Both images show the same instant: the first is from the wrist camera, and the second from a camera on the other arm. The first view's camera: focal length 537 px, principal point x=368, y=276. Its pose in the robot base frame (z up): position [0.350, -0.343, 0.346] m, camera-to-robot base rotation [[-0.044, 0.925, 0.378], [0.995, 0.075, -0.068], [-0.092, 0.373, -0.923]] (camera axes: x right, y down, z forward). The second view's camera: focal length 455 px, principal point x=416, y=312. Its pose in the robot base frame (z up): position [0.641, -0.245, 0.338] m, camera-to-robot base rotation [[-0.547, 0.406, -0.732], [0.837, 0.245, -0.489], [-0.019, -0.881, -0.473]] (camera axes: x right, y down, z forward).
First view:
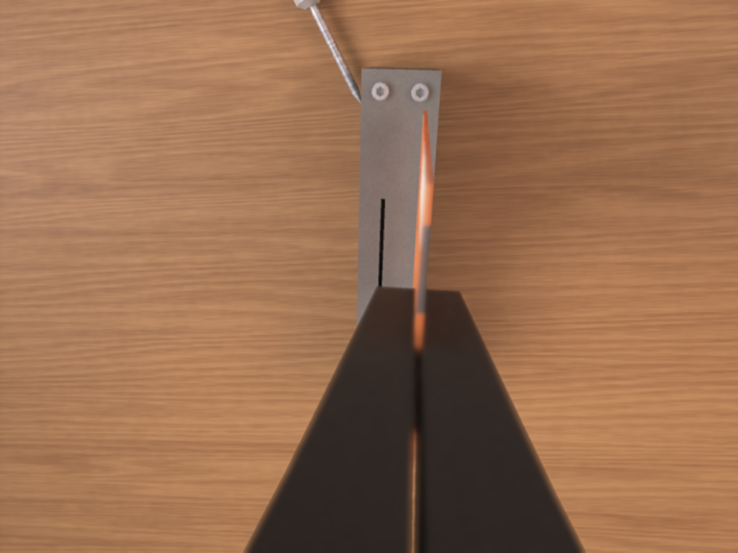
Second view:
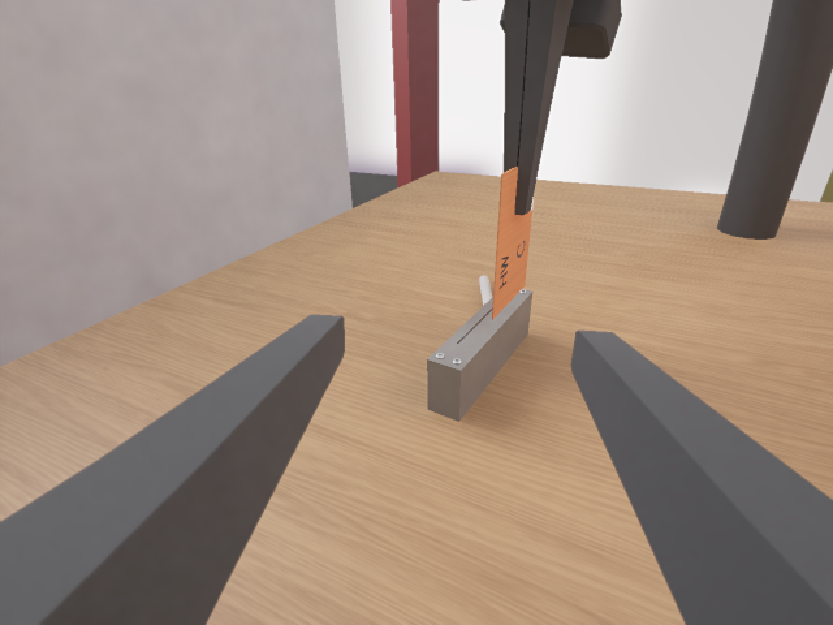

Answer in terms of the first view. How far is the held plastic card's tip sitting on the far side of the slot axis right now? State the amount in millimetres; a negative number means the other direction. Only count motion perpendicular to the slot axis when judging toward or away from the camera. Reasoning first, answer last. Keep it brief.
The first view: tip at x=419, y=212, slot at x=380, y=286
The second view: tip at x=509, y=301, slot at x=477, y=323
Let g be the gap along the axis, d the offset away from the first view's camera, and s the offset to the right in the first view
s ≈ 8.5 mm
In the first view it looks -21.7 mm out along the axis: 0.4 g + 0.92 d - 0.06 s = -21.7
In the second view it looks 15.1 mm out along the axis: 0.87 g - 0.44 d - 0.23 s = 15.1
Solving: g = 6.5 mm, d = -25.9 mm
Answer: -25.9
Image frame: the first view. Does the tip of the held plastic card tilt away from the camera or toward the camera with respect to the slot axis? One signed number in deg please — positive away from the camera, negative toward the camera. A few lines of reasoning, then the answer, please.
If it were straight, the held plastic card would be seen about 15° from end-on
It's seen about 15° from end-on
Its tail end leans 15 - 15 = 0°
Answer: 0
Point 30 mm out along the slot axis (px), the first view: x=371, y=332
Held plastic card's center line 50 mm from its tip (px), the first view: x=417, y=284
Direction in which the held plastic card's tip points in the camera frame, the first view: [0.09, -0.38, 0.92]
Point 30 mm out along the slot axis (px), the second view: x=479, y=279
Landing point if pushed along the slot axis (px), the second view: x=508, y=310
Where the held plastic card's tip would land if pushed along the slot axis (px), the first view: x=419, y=206
